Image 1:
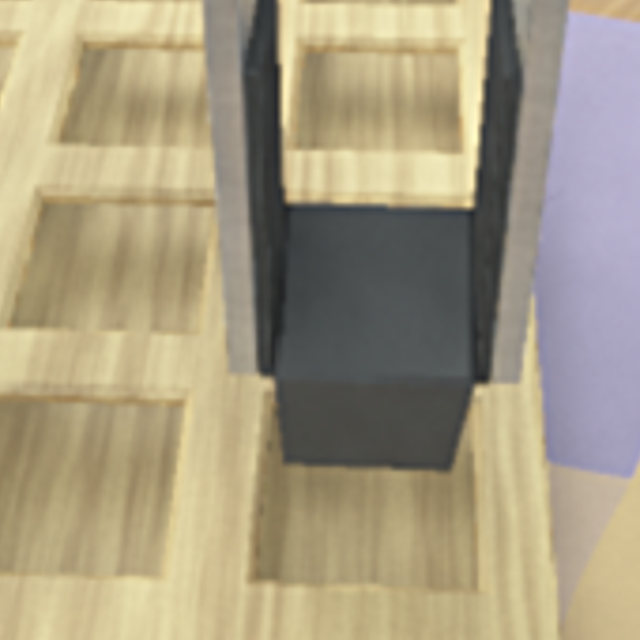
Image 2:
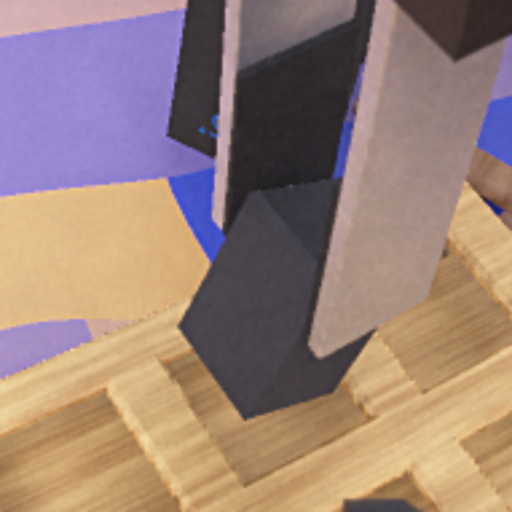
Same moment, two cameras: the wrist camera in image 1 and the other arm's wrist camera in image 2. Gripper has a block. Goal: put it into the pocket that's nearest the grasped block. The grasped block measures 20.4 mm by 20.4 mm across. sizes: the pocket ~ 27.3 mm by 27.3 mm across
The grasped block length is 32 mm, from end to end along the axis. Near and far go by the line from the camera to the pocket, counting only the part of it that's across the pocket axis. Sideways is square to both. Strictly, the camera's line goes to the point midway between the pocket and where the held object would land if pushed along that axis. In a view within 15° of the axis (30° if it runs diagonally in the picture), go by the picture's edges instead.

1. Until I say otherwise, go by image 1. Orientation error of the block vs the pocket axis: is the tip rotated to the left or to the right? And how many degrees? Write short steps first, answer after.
Tip at (369, 391)
30 mm back along its center line: (376, 295)
If it were straight, that would be at (373, 222)
The difference has a component of 4.7 px to the right
At about 9.4 px/mm, that's 4.7 / 9.4 = 0.5 mm
Its top leans asin(0.5 / 30) = 1° that way, so its tip points to the left
Answer: left, 1°

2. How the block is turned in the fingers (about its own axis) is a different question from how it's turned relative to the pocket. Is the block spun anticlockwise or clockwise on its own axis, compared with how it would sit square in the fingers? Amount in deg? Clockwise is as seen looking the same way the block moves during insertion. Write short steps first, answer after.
Across its tip, its midline runs from (294, 388) to (445, 394)
Square in the fingers, that would run from (294, 388) to (445, 394)
So it's rolled about 0°
Answer: 0°

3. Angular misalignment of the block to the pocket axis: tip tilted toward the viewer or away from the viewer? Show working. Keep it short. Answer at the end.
If it were straight, the block would be seen about 37° from end-on
It's seen about 20° from end-on
Its top leans 37 - 20 = 17° toward the viewer, so its tip points away from the viewer
Answer: away

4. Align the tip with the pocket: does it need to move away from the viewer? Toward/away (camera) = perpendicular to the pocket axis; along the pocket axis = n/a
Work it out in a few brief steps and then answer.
Image 1: tip at (369, 391), pocket at (369, 485)
Image 2: tip at (253, 363), pocket at (268, 386)
Let g be the gap along the axis, d the offset away from image 1's camera, and s the offset to the right in image 1
s ≈ -0.3 mm
In image 1 it looks 11.6 mm out along the axis: 0.55 g + 0.84 d = 11.6
In image 2 it looks 2.7 mm out along the axis: 0.56 g - 0.64 d + 0.53 s = 2.7
Solving: g = 11.9 mm, d = 6.0 mm
Answer: no

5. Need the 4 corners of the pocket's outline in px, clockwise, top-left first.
(271, 396), (473, 403), (480, 585), (255, 576)

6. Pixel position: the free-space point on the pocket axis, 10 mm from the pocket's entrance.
(370, 440)

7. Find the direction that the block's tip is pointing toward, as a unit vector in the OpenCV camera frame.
[0.02, 0.42, 0.91]

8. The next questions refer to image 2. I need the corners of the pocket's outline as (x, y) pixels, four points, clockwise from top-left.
(163, 357), (288, 300), (373, 413), (246, 479)

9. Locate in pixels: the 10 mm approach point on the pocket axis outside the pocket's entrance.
(279, 354)

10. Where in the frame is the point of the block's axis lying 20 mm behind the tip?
(305, 280)

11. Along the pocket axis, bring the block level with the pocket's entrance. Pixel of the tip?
(241, 401)

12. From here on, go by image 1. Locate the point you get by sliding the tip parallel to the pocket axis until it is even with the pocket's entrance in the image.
(368, 446)
